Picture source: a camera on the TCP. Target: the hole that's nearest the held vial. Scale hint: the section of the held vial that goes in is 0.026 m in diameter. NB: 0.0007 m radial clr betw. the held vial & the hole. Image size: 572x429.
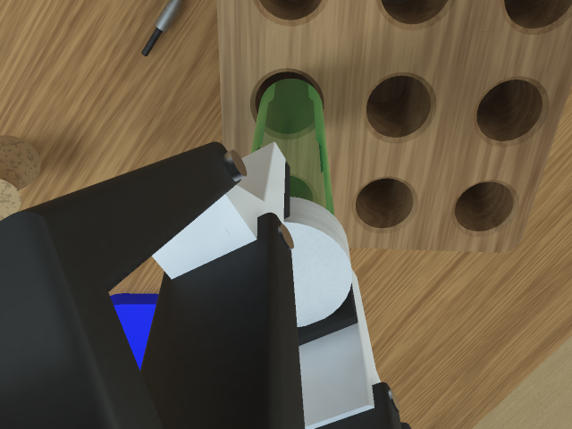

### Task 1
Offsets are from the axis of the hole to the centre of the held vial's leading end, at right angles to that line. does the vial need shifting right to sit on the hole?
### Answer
no
